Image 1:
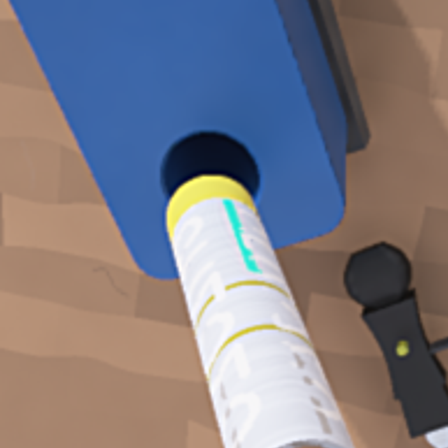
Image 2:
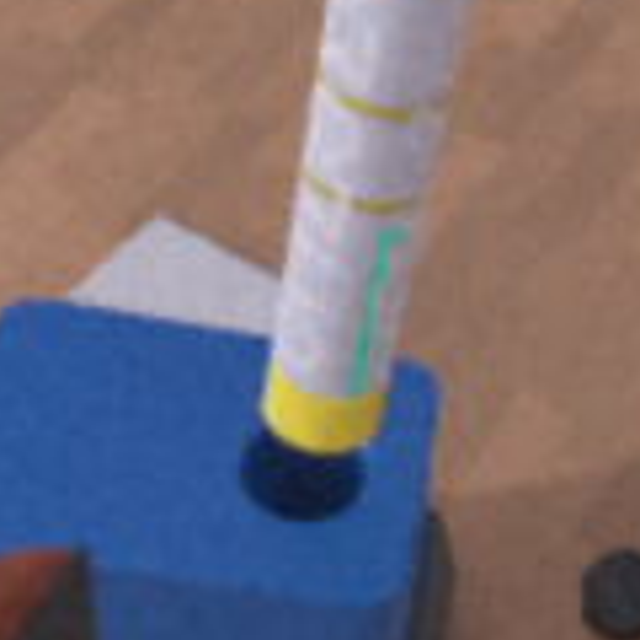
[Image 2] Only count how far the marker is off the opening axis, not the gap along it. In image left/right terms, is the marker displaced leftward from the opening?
No
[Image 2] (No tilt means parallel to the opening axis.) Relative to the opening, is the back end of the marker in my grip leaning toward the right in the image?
Yes
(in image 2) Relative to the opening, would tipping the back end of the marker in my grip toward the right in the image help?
No
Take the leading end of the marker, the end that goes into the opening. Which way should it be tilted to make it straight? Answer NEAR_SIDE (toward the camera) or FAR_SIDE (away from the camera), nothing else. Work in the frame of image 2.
FAR_SIDE
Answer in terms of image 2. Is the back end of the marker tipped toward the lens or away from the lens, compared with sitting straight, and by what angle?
Away from the lens, 12.1°
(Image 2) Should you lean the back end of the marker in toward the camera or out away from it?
toward
